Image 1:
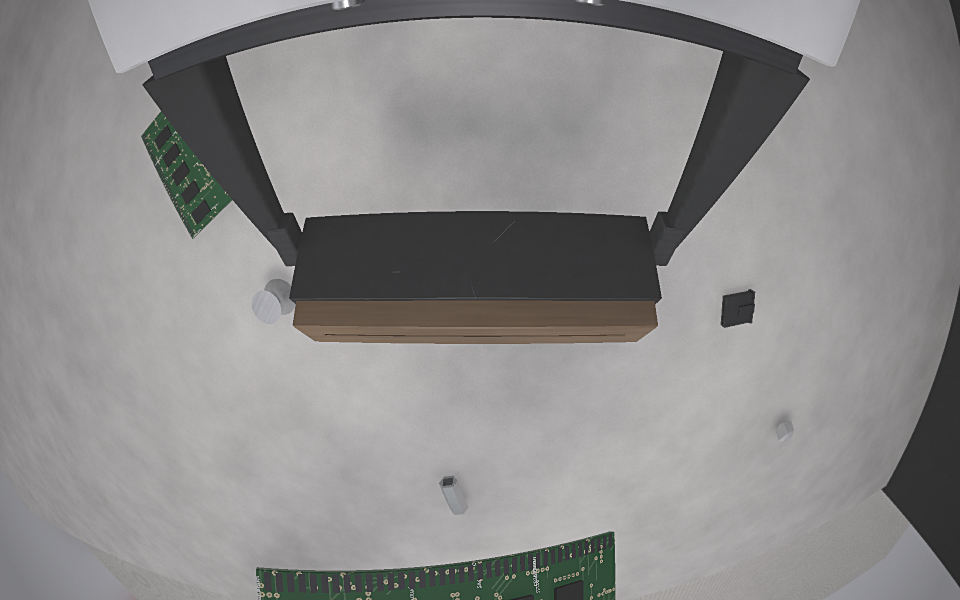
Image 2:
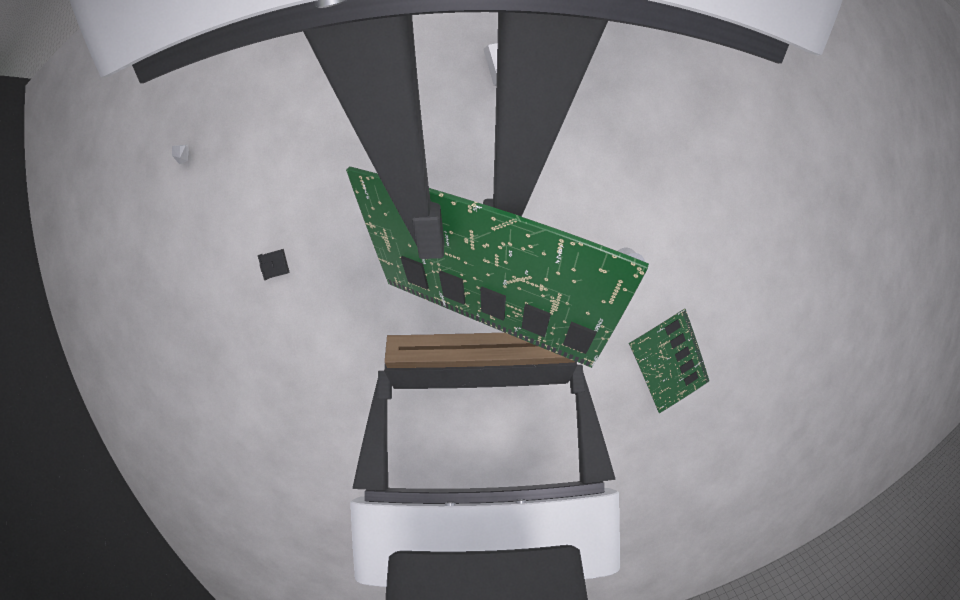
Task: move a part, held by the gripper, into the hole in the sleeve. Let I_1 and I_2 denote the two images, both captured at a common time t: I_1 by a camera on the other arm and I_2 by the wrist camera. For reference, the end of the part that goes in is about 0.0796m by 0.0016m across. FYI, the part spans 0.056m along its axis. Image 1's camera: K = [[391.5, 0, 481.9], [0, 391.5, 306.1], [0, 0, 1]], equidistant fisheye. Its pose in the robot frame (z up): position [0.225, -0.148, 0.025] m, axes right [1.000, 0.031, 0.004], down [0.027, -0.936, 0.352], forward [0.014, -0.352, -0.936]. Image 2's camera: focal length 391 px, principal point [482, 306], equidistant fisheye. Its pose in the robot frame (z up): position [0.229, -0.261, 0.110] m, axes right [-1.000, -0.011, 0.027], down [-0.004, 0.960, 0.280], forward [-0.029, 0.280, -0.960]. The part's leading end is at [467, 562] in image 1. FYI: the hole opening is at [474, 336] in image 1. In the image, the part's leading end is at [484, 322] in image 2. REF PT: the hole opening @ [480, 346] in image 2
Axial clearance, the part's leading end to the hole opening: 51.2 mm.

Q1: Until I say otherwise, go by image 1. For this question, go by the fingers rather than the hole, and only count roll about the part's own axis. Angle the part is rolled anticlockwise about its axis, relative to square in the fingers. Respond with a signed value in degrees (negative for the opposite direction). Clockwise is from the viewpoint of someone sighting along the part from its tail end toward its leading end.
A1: -27.8
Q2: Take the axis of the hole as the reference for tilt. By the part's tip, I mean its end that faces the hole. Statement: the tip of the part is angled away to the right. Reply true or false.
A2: false
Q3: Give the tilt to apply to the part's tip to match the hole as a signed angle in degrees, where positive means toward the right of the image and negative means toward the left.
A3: +1.7°
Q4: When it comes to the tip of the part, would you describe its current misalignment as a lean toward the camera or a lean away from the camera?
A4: Away
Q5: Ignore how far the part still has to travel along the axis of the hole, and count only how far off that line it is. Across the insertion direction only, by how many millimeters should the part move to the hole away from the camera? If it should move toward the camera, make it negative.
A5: +17.3 mm
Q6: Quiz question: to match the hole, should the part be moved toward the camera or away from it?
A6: Away from it
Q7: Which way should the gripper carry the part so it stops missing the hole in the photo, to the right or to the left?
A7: It should carry it to the right.
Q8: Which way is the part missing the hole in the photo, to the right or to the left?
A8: It's missing it to the left.
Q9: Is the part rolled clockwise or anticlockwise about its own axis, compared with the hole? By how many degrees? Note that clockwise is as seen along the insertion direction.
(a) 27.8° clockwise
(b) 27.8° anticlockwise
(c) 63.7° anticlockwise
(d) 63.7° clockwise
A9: a
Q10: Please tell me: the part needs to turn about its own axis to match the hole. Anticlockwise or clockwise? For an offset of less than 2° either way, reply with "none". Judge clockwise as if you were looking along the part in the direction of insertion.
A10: anticlockwise
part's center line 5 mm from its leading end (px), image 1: [468, 584]
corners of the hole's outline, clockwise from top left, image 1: [328, 334], [621, 334], [619, 336], [331, 336]
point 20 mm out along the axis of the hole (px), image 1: [473, 416]
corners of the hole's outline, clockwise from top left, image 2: [401, 346], [559, 341], [559, 345], [401, 349]
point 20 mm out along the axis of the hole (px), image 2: [480, 325]
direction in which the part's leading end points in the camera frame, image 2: [0.02, 0.51, 0.86]
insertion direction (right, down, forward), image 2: [-0.01, 0.55, 0.84]
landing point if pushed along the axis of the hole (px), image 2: [483, 379]
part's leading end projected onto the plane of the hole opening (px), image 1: [468, 315]
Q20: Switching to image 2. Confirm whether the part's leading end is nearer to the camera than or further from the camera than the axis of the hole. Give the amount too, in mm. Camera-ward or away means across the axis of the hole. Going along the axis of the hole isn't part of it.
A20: nearer, 17.3 mm
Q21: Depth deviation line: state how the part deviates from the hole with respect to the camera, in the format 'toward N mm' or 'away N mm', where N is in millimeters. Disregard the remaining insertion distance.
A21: toward 17.3 mm
